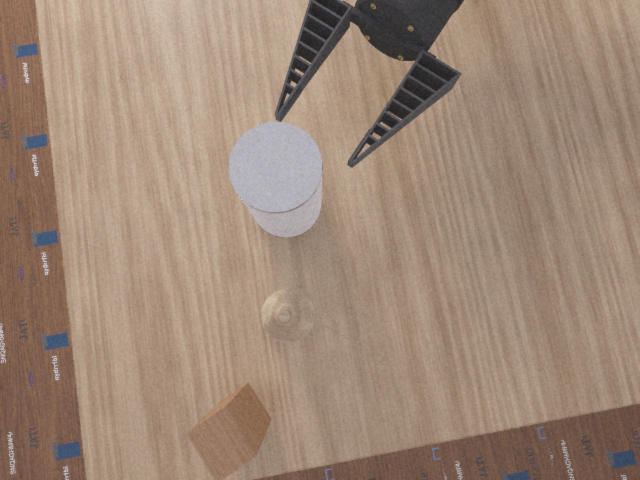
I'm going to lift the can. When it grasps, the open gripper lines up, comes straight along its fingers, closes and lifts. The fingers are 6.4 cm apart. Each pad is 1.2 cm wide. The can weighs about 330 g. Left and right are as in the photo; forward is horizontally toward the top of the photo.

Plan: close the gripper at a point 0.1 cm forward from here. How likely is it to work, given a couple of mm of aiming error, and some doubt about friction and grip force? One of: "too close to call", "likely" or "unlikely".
unlikely
